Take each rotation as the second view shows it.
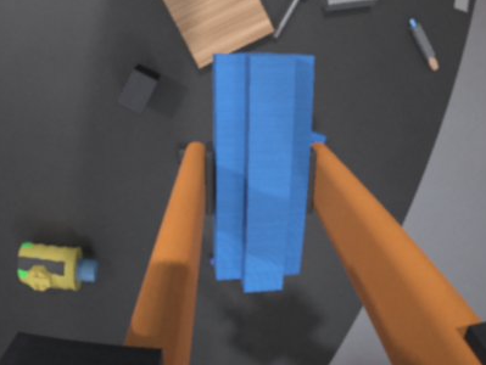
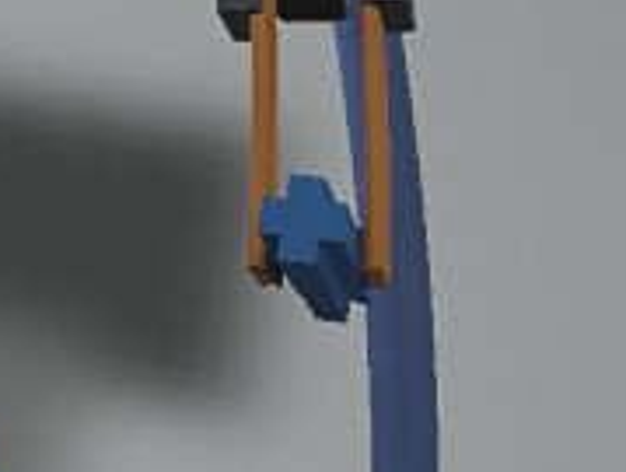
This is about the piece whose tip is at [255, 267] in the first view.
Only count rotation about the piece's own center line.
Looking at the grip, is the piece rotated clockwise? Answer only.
yes
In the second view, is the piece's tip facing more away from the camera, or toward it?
toward
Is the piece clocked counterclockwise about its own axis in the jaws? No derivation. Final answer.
no
